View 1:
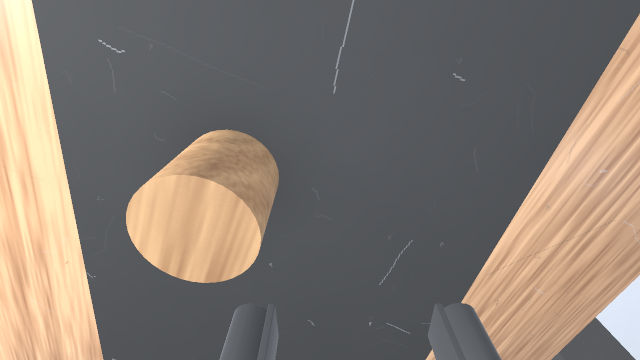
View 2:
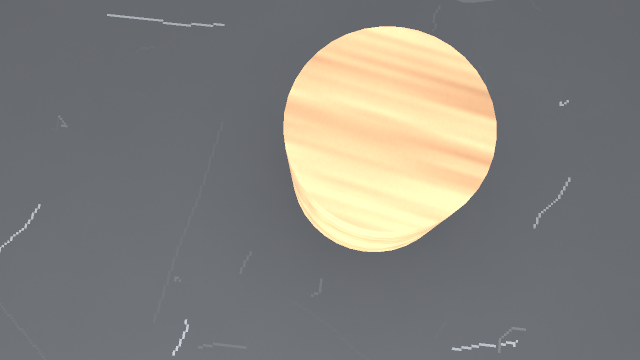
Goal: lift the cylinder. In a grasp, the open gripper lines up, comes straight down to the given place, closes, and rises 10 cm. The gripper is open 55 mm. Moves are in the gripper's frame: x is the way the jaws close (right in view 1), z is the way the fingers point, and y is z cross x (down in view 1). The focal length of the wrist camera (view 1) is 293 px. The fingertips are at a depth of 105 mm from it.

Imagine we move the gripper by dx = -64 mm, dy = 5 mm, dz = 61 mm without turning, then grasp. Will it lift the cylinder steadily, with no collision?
No.

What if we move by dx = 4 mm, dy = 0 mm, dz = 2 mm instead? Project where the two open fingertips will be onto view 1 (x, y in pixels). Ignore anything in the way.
(289, 314) and (440, 313)

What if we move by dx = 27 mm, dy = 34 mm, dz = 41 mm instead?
(342, 296) and (446, 296)

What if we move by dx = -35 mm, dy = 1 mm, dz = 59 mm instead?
(227, 225) and (328, 225)

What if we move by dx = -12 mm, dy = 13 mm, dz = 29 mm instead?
(262, 284) and (380, 283)

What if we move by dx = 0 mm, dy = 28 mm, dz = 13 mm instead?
(286, 337) and (410, 337)

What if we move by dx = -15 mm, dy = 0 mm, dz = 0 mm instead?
(237, 320) and (389, 320)
